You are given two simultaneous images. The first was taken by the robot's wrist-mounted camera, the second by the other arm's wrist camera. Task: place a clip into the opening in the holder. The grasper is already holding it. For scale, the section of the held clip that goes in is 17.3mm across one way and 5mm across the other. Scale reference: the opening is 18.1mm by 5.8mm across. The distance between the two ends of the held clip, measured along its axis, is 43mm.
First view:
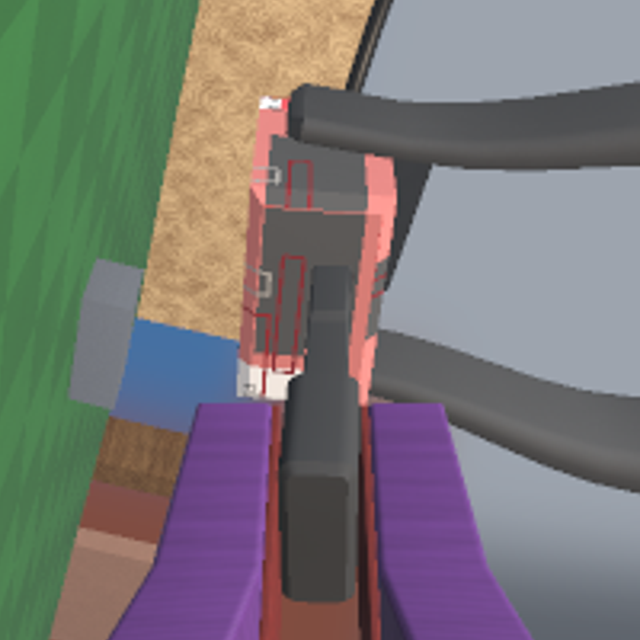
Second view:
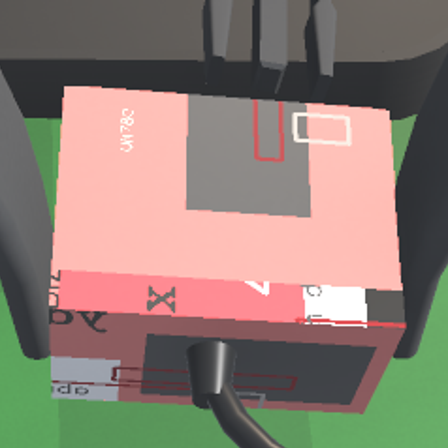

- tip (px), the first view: (331,314)
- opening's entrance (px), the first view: (327,319)
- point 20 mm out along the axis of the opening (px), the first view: (328,408)
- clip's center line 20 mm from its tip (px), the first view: (325,406)
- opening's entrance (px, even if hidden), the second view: (211,129)
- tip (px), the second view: (268,80)
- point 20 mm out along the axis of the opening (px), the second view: (212,7)
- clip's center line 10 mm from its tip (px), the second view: (269,23)
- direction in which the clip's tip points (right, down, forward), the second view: [-0.03, 0.89, -0.45]
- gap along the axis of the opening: 9 mm
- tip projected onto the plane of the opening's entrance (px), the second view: (269,134)
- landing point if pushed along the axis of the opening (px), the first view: (331,278)
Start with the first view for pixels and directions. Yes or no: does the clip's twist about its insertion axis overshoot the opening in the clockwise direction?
No
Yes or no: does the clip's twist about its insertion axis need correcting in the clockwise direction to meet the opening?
Yes
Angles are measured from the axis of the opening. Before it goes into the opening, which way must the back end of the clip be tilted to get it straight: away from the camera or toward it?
The back end must be tilted 2° away from the camera.
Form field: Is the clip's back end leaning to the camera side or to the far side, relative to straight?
The back end leans 2° to the camera side.
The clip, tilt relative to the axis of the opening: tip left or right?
right
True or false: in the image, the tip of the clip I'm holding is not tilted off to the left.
True
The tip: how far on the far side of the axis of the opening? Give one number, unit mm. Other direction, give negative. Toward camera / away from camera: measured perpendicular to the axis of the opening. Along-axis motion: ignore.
-7
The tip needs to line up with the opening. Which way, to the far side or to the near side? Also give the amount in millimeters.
7 mm to the far side
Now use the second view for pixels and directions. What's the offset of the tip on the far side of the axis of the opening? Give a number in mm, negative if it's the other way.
1
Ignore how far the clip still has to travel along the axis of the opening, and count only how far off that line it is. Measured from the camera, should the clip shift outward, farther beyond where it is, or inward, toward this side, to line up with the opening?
Inward
